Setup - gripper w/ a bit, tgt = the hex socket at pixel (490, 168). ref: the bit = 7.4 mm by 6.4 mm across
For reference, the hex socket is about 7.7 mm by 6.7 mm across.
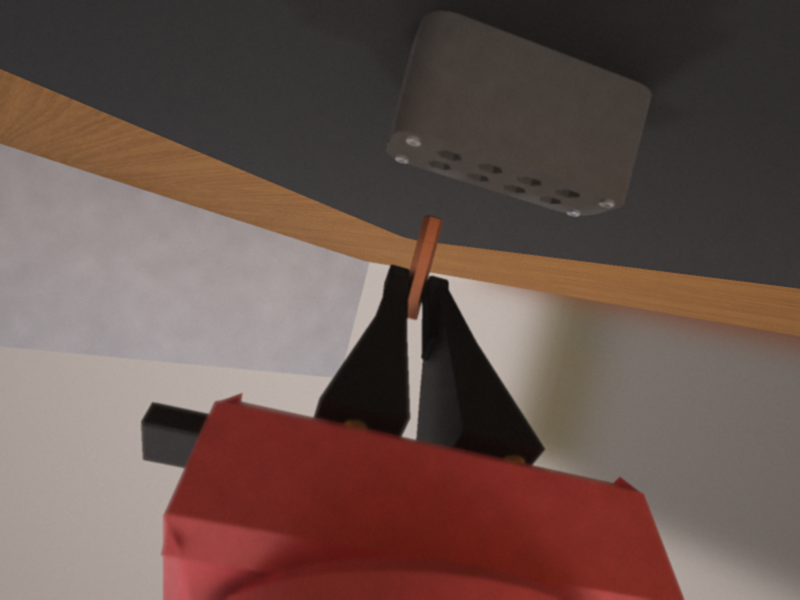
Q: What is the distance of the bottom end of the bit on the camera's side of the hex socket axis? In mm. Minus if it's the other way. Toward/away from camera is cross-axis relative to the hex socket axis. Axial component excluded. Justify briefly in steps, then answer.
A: Leading end at [433, 217], hex socket at [490, 168]
Gap along the axis ≈ 9.7 mm
Pushed straight in, it lands at [440, 191]
Its miss has a component of 33.3 px further from the camera
Scale that way ≈ 0.88 px/mm
Offset = 33.3 / 0.88 = 37.8 mm
Final answer: -37.8
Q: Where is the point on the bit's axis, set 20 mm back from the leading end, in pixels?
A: [419, 272]
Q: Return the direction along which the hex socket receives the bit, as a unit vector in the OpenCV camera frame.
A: [0.25, -0.97, 0.00]
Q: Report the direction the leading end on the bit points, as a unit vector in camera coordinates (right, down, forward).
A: [0.26, -0.97, 0.00]
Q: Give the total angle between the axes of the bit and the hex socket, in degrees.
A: 1 deg
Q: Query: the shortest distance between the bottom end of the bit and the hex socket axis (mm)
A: 40.2 mm
